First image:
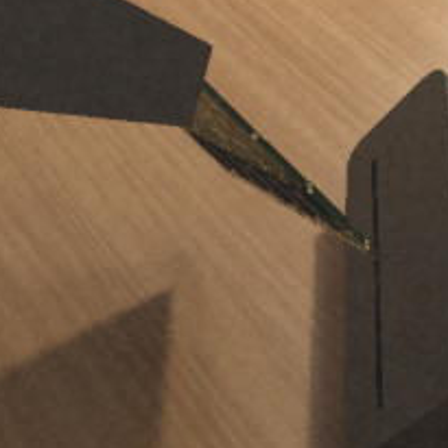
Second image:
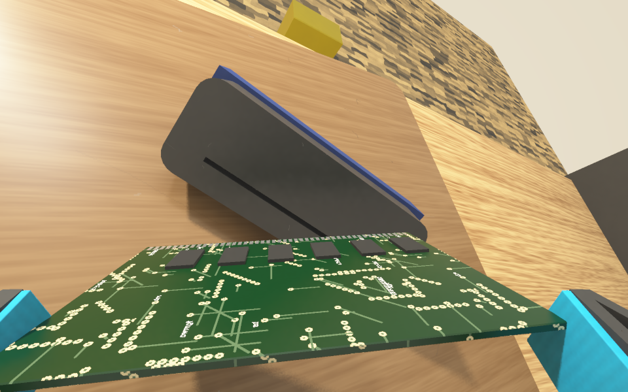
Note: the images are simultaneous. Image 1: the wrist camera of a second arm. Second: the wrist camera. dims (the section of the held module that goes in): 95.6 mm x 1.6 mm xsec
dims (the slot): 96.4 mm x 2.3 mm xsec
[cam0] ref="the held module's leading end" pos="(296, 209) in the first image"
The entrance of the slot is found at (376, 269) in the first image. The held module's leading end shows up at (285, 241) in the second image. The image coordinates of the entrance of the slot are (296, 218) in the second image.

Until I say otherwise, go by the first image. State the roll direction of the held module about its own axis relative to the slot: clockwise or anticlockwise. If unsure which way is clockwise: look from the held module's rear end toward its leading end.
anticlockwise

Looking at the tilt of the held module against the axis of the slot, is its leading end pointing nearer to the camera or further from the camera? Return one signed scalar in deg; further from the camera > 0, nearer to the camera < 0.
6

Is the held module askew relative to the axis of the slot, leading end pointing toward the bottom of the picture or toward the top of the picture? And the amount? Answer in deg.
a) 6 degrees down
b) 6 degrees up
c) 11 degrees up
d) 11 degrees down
d

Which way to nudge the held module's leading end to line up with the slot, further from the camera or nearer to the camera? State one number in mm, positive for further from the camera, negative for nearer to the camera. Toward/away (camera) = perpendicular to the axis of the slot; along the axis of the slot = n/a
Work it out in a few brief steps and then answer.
The first image: leading end at (296, 209), slot at (376, 269)
The second image: leading end at (285, 241), slot at (296, 218)
Let g be the gap along the axis, d the offset away from the first image's camera, and s the offset downward in the first image
s ≈ -2.8 mm
In the first image it looks 26.2 mm out along the axis: 0.89 g + 0.45 d = 26.2
In the second image it looks -3.9 mm across the axis (right is positive): -1.0 d + 0.04 s = -3.9
Solving: g = 27.5 mm, d = 3.8 mm
Answer: -3.8
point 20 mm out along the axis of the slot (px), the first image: (318, 235)
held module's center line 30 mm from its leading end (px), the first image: (218, 135)
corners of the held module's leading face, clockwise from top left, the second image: (155, 246), (401, 232), (401, 236), (155, 250)
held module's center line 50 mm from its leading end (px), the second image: (295, 309)
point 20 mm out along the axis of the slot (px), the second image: (296, 238)
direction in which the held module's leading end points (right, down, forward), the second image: [-0.14, -0.12, 0.98]
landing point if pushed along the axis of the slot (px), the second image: (288, 213)
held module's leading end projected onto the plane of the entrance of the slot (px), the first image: (376, 257)

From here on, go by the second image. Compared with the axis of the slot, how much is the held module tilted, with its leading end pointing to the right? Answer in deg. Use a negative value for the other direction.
-5

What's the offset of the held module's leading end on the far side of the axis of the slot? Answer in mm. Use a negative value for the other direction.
-2.5

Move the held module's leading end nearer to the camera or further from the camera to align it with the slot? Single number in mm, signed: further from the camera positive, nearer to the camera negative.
2.5
